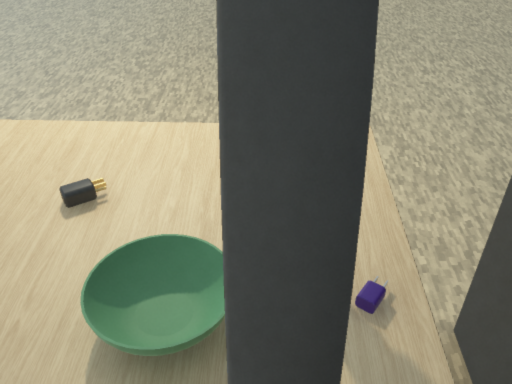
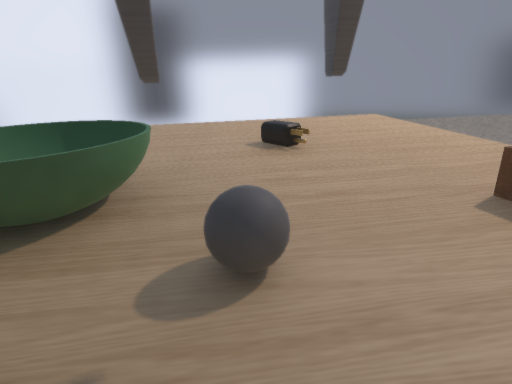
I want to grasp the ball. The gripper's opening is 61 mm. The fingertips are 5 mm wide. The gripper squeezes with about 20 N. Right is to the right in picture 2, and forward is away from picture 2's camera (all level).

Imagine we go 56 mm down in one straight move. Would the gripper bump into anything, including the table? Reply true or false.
false
